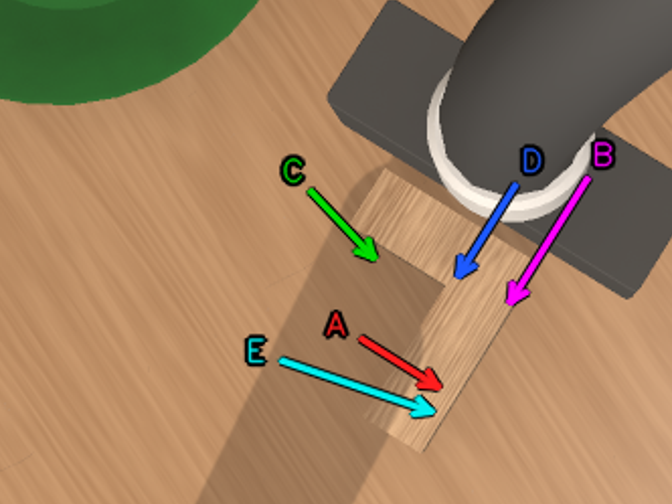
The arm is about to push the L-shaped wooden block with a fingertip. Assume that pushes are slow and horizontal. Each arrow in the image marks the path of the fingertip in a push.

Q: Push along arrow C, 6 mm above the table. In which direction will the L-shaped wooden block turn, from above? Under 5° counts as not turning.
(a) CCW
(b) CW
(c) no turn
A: c
